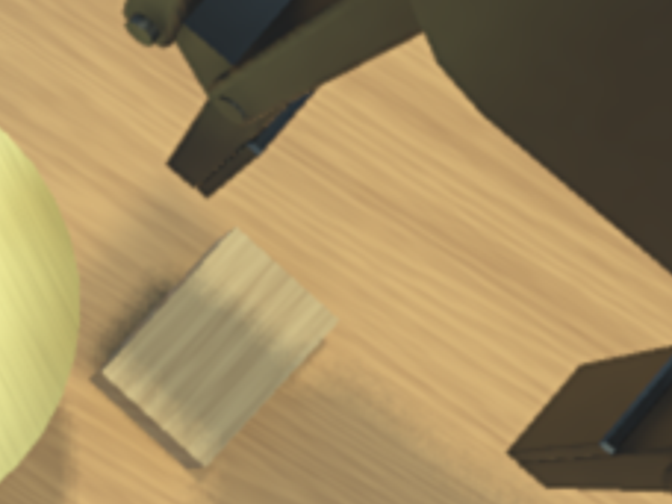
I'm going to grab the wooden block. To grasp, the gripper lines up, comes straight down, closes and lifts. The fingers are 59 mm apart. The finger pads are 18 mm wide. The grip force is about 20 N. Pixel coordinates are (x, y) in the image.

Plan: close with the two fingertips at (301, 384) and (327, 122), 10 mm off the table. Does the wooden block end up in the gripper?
No.
